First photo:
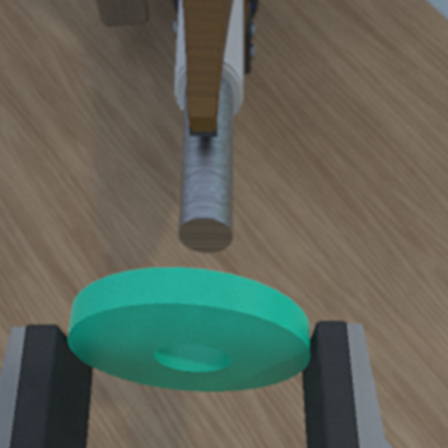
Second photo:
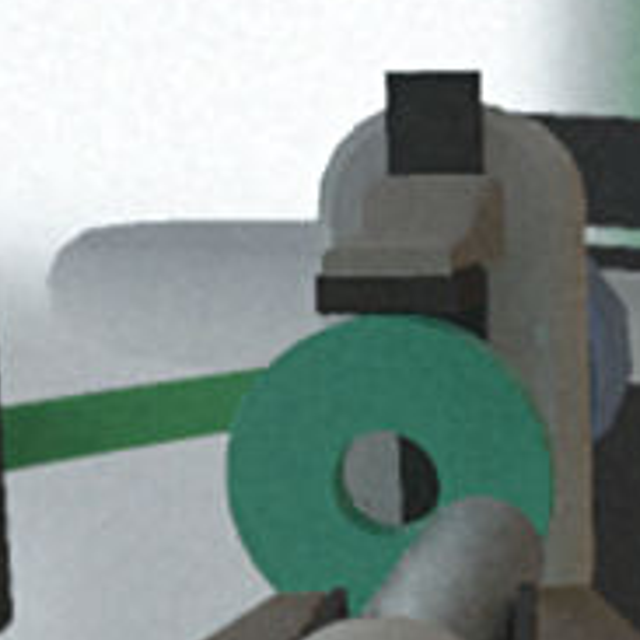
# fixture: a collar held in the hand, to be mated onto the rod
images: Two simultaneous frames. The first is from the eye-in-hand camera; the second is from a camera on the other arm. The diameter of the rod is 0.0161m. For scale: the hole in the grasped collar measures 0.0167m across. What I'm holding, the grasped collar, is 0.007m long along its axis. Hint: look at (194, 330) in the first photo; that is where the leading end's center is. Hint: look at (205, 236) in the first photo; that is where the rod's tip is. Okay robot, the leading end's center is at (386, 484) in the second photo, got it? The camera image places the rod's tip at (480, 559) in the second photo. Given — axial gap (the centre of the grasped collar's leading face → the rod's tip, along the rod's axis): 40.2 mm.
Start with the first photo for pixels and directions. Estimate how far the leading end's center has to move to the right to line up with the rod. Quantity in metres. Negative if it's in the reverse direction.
0.0021
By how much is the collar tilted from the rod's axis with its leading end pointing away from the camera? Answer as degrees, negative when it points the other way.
-1.5
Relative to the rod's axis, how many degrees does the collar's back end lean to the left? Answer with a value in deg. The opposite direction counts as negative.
1.6
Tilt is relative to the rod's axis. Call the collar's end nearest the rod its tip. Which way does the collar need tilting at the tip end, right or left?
Left
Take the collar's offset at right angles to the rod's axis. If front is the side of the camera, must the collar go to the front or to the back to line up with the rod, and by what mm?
To the back, 20.2 mm.
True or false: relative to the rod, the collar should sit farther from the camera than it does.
True
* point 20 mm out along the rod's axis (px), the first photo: (204, 297)
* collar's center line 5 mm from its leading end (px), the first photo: (193, 351)
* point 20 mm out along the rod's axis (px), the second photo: (501, 519)
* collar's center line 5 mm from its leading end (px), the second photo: (393, 476)
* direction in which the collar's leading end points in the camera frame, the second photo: [-0.11, 0.19, -0.98]
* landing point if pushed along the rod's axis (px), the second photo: (318, 558)
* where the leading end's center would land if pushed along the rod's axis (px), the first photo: (199, 183)
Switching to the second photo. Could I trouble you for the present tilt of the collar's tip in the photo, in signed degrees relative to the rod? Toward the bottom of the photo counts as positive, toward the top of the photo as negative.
+1.7°
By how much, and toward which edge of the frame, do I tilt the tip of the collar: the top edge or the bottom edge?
1.7° toward the top edge
